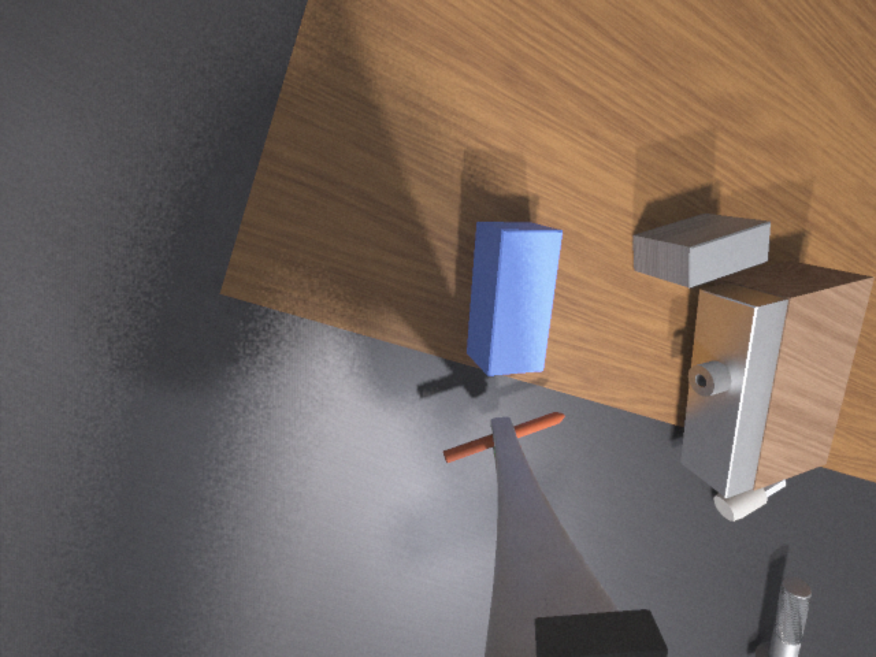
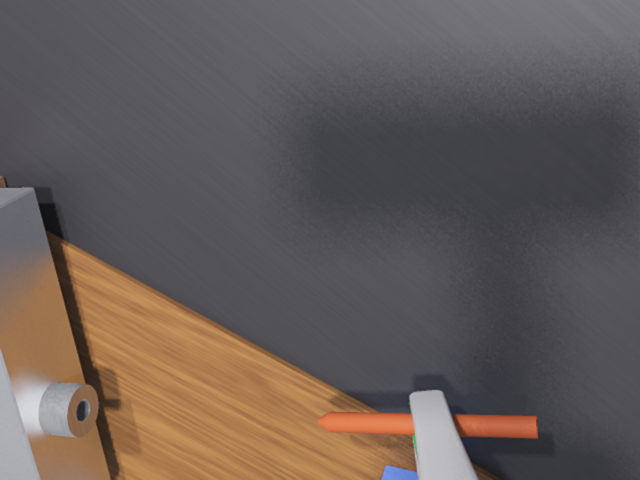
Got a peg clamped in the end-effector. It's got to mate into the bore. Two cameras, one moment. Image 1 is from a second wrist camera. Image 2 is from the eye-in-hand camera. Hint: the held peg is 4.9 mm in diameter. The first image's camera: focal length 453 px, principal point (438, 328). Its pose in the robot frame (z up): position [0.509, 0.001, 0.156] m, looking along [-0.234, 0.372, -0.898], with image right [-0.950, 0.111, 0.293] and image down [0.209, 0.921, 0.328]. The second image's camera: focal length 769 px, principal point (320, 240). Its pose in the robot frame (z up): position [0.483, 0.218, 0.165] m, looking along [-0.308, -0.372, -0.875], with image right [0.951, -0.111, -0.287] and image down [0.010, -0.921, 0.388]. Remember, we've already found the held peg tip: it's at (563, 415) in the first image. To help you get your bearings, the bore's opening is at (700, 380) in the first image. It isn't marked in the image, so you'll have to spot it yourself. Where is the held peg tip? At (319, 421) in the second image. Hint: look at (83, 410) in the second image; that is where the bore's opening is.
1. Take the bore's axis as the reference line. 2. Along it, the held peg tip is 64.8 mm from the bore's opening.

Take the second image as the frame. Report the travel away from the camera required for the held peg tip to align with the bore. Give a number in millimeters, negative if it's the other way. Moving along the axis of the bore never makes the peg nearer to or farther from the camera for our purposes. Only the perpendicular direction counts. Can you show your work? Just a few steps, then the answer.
The second image: tip at (319, 421), bore at (83, 410)
The first image: tip at (563, 415), bore at (700, 380)
Let g be the gap along the axis, d the offset away from the second image's camera, and s the offset downward in the second image
s ≈ -2.5 mm
In the second image it looks 55.3 mm out along the axis: 0.83 g + 0.56 d = 55.3
In the first image it looks -2.1 mm across the axis (down is positive): -0.97 d - 0.25 s = -2.1
Solving: g = 64.7 mm, d = 2.8 mm
Final answer: -2.8
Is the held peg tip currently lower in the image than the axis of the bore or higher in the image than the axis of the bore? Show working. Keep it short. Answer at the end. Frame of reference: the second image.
Tip at (319, 421), bore at (83, 410)
Gap along the axis ≈ 64.8 mm
Pushed straight in, it lands at (90, 401)
Its miss has a component of 9.7 px up in the image
Scale that way ≈ 3.85 px/mm
Offset = 9.7 / 3.85 = 2.5 mm
Final answer: Higher
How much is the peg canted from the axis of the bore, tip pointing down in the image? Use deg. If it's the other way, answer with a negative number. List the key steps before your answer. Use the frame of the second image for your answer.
Tip at (319, 421)
50 mm back along its center line: (530, 427)
If it were straight, that would be at (531, 440)
The difference has a component of 12.7 px up in the image
At about 4.61 px/mm, that's 12.7 / 4.61 = 2.8 mm
Its back end leans asin(2.8 / 50) = 3° that way, so its tip points down in the image
Final answer: 3
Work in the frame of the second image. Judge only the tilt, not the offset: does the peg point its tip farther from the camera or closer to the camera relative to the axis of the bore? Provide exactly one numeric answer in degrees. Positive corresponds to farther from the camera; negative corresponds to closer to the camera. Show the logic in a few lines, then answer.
If it were straight, the peg would be seen about 73° from end-on
It's seen about 70° from end-on
Its back end leans 73 - 70 = 3° closer to the camera, so its tip points farther from the camera
Final answer: 3
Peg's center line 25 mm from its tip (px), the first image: (507, 434)
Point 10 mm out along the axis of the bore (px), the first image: (681, 386)
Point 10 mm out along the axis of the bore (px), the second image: (116, 413)
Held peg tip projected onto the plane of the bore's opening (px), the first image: (693, 377)
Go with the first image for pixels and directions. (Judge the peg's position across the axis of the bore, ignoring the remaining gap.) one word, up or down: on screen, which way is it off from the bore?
up
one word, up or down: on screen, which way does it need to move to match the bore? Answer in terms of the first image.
down
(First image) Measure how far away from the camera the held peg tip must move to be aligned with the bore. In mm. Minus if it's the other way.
-3.2
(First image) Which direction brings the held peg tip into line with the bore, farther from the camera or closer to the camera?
Closer
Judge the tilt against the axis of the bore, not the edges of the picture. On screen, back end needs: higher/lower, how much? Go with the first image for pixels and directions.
Higher, 3°
